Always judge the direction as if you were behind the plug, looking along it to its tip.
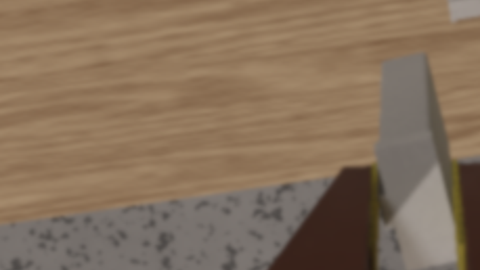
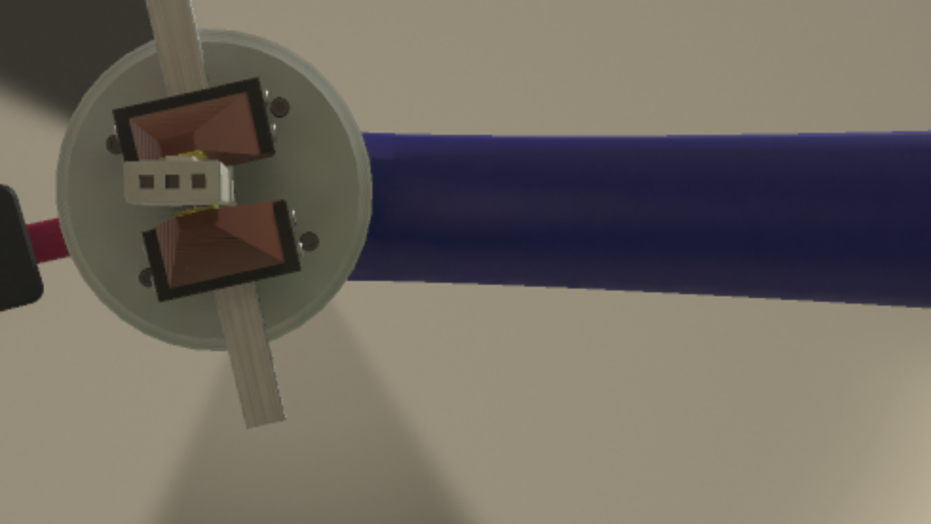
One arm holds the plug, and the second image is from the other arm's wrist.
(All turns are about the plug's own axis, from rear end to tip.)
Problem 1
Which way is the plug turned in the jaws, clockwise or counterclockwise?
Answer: counterclockwise
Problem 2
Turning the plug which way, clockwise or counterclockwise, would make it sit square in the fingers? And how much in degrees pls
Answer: clockwise, 12 degrees
